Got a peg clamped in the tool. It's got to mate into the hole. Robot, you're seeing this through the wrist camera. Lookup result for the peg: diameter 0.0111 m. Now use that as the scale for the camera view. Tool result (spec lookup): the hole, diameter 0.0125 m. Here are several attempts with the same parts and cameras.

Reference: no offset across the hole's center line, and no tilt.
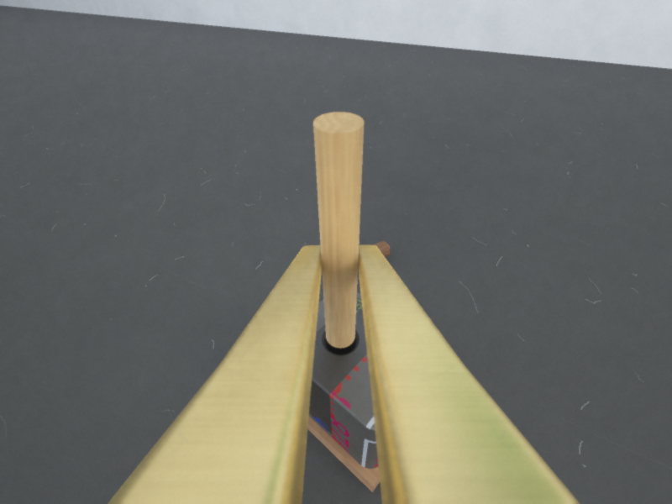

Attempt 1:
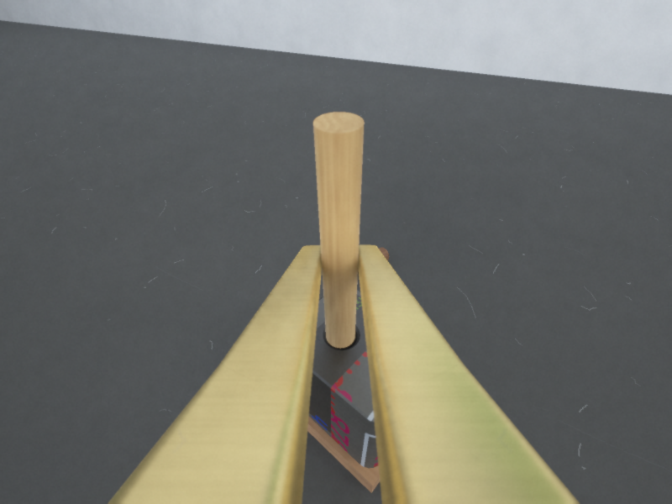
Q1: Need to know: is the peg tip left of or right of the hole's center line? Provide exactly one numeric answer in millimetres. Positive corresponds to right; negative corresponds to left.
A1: 0
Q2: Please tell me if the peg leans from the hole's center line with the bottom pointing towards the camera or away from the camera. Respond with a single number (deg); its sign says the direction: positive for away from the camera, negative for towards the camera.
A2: 3
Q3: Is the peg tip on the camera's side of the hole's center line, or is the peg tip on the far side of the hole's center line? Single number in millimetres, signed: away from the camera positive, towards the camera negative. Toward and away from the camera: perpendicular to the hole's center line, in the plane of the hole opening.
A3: -2
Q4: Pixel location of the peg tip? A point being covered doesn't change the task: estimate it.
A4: (340, 335)

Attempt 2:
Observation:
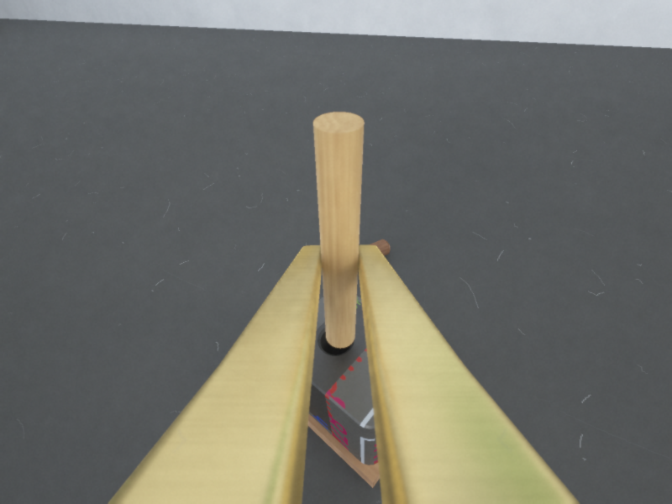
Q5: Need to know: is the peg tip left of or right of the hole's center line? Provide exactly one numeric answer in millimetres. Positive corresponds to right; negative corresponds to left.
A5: 2
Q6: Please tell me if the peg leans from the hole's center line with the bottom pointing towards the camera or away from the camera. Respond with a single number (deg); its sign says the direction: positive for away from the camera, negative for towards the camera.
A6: 0
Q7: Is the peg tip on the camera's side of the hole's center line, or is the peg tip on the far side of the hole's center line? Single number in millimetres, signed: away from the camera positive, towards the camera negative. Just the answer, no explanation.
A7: -2
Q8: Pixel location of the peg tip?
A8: (340, 335)

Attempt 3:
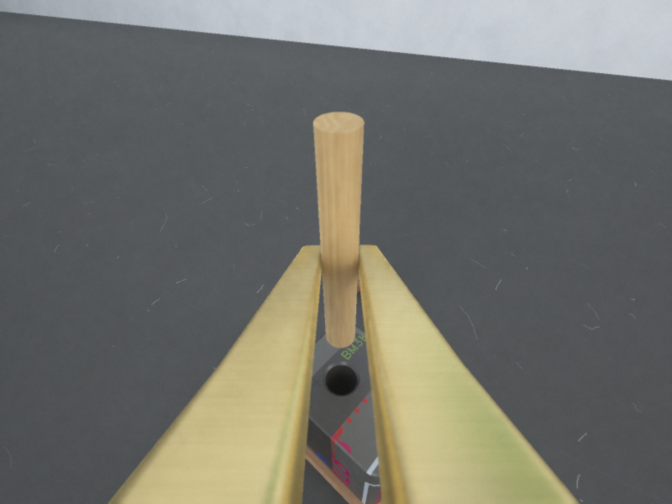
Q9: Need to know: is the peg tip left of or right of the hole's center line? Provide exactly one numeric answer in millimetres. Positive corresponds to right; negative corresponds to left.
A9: 0
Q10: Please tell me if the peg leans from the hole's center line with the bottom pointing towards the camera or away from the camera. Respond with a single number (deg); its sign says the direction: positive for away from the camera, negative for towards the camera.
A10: 0
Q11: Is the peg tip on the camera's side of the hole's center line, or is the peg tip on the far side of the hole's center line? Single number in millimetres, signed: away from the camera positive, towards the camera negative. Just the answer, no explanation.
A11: 9
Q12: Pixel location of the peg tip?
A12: (340, 335)

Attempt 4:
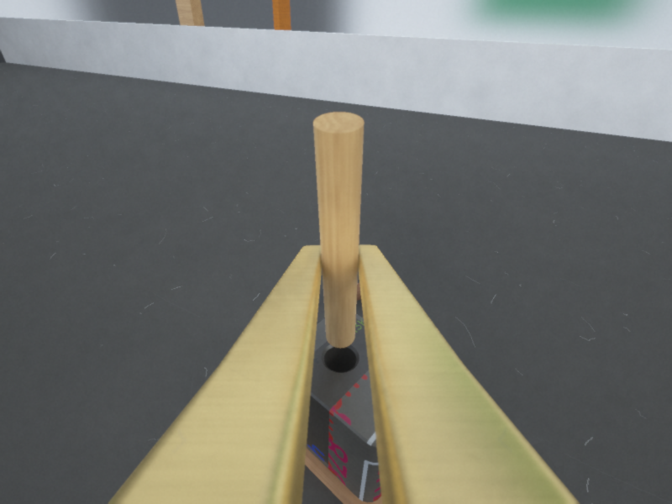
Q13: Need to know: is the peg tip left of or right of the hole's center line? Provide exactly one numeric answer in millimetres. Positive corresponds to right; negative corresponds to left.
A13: 0
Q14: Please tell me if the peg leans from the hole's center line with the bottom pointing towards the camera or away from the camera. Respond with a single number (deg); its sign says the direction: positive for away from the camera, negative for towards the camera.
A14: 9
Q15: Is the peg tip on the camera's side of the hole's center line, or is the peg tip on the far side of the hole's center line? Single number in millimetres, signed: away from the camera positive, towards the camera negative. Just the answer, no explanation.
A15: 4
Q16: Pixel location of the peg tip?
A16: (340, 335)

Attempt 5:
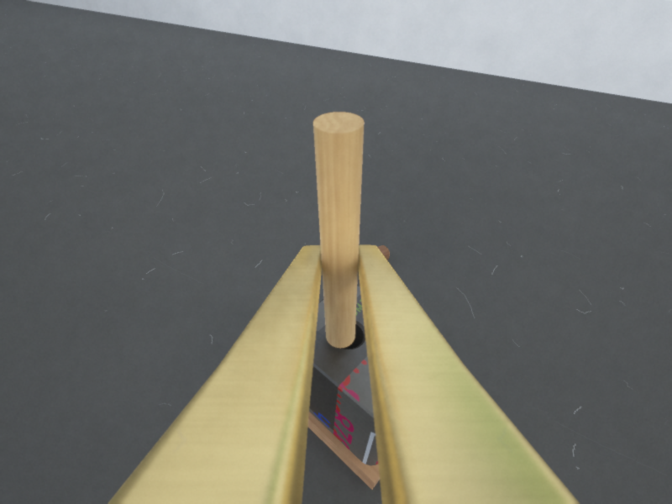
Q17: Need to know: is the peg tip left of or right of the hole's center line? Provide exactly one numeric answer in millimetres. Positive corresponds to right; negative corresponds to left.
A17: -3
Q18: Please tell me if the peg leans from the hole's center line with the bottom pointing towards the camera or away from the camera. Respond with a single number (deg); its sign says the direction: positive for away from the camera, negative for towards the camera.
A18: 2
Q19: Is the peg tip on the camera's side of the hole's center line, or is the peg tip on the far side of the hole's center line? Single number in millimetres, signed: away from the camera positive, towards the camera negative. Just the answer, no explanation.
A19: -3
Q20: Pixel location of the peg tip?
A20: (340, 335)

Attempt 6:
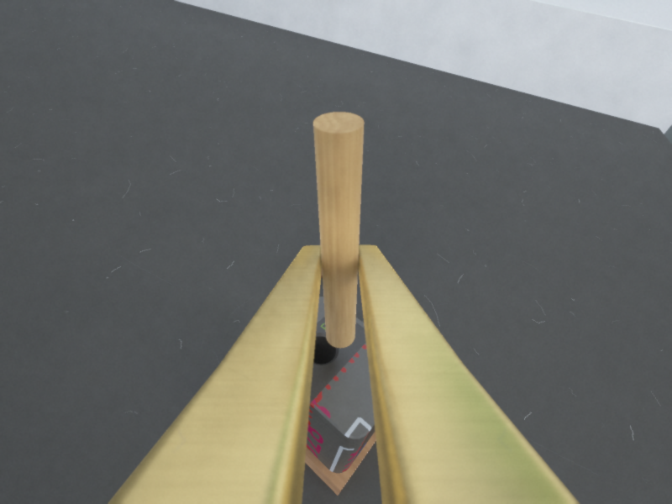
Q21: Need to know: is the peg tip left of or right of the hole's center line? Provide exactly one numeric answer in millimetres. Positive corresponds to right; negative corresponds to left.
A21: 6
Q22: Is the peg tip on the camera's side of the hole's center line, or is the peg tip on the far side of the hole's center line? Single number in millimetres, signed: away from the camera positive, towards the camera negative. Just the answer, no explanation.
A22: 1
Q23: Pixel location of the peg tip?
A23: (340, 335)

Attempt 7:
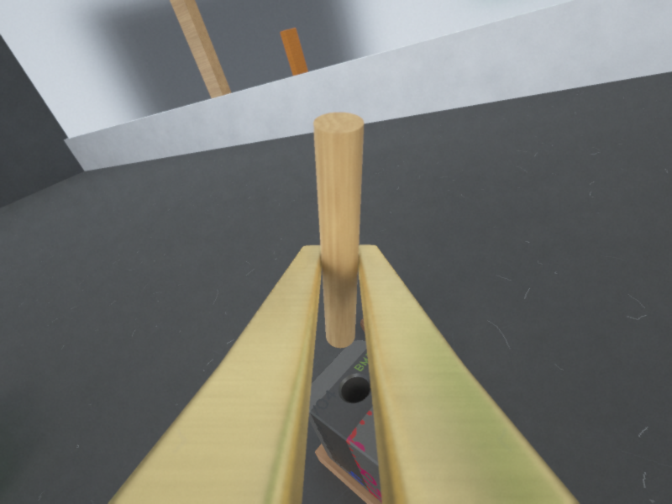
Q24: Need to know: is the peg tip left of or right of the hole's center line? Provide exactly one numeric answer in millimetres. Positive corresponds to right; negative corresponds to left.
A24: 2
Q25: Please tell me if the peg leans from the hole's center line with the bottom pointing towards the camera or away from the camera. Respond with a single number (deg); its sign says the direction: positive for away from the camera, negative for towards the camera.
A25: 15
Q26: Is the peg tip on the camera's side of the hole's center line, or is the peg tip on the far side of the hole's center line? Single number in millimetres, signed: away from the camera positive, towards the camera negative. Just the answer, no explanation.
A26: 1
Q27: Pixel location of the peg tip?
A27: (340, 335)
